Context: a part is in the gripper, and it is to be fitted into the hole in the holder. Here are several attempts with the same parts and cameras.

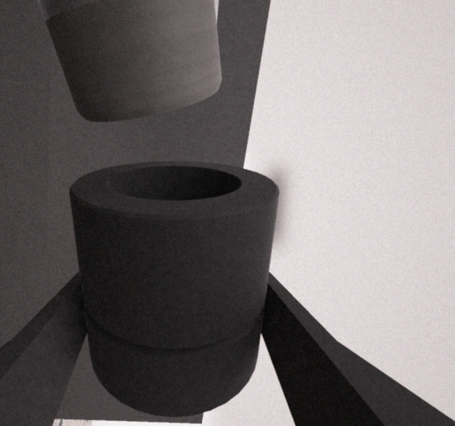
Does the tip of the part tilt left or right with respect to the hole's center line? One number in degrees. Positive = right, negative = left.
11

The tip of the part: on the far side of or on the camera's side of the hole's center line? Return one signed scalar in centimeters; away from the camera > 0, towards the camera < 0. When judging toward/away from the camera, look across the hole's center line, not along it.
-0.1

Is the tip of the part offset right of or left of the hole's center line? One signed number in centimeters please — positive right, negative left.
-0.4

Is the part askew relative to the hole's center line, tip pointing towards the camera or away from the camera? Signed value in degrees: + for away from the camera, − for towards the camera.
11
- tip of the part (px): [150, 99]
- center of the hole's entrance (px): [174, 179]
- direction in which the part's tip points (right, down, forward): [0.19, 0.84, 0.51]

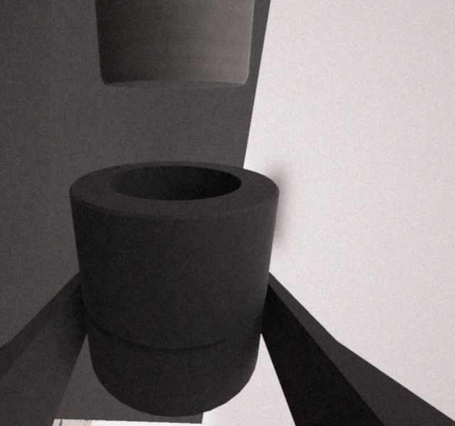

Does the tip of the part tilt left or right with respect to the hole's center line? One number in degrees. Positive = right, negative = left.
0

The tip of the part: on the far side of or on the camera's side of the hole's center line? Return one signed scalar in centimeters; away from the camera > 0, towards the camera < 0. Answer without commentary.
0.0

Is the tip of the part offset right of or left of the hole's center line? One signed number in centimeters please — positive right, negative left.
0.0

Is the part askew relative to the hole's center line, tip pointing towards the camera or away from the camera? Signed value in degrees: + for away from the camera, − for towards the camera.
0
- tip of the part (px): [174, 85]
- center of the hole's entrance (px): [174, 179]
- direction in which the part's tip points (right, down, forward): [0.00, 0.94, 0.34]

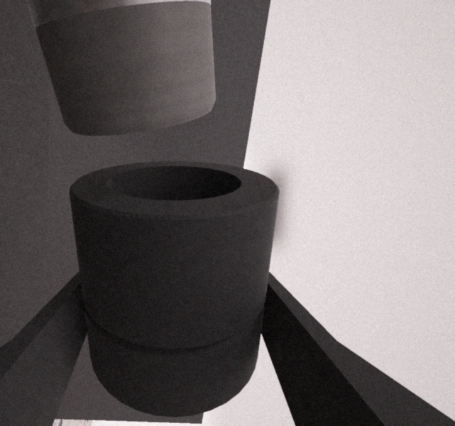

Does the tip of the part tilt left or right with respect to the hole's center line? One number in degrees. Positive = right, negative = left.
8

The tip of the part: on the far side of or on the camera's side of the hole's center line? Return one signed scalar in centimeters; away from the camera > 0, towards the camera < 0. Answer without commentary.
-0.3

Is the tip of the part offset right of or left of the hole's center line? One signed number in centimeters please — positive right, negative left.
-0.5

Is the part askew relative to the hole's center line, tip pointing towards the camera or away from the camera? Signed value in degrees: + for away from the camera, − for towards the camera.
8
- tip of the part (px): [141, 115]
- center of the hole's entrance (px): [174, 179]
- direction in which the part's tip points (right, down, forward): [0.13, 0.87, 0.47]

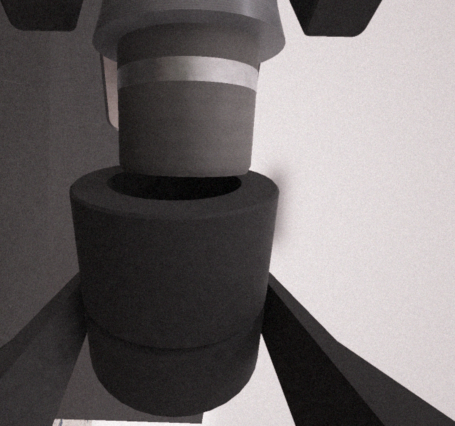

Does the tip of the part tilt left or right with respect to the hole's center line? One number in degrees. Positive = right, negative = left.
-1

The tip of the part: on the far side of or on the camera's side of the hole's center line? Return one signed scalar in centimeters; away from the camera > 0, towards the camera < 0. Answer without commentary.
0.1

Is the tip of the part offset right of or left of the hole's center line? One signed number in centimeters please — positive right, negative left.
0.2

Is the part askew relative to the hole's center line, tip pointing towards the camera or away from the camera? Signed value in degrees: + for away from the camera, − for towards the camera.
-8
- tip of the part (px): [184, 170]
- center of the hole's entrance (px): [174, 179]
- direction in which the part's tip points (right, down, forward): [-0.02, 0.98, 0.21]

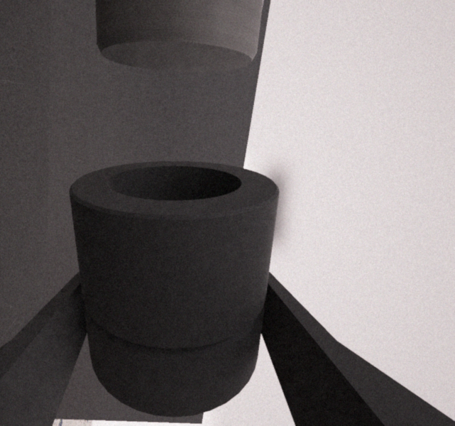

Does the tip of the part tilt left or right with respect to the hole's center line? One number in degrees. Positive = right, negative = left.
-3

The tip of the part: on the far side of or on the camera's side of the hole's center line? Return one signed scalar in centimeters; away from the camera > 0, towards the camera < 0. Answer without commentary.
-0.2

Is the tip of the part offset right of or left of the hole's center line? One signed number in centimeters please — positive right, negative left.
0.0

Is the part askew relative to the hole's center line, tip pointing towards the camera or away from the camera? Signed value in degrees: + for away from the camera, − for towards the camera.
-3
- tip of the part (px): [176, 60]
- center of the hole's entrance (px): [174, 179]
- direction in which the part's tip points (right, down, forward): [-0.05, 0.95, 0.29]

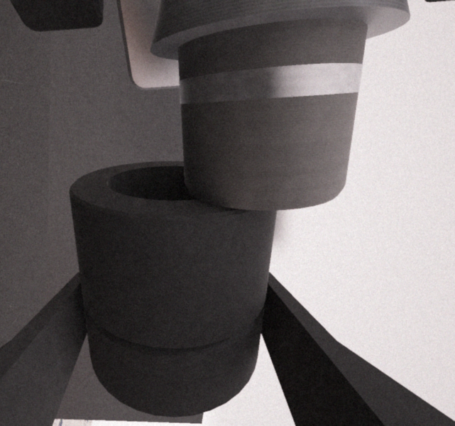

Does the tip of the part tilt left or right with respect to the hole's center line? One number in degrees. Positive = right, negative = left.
4

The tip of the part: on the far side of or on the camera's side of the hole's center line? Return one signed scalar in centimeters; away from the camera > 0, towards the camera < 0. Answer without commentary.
-0.5

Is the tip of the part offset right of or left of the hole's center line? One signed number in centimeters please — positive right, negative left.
1.3
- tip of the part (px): [259, 185]
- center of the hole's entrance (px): [174, 179]
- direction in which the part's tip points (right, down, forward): [0.06, 0.94, 0.34]

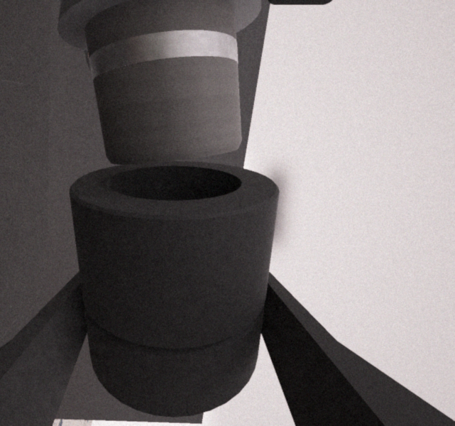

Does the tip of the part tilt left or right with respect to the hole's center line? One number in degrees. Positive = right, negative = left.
7

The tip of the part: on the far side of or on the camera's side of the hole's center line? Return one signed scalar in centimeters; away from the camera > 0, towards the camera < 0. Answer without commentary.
0.0

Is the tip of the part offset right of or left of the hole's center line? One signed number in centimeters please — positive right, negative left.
0.0

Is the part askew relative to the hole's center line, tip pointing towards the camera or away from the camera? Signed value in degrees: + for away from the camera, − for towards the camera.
-5
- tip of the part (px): [174, 154]
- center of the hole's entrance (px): [174, 179]
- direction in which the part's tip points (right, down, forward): [0.11, 0.96, 0.25]
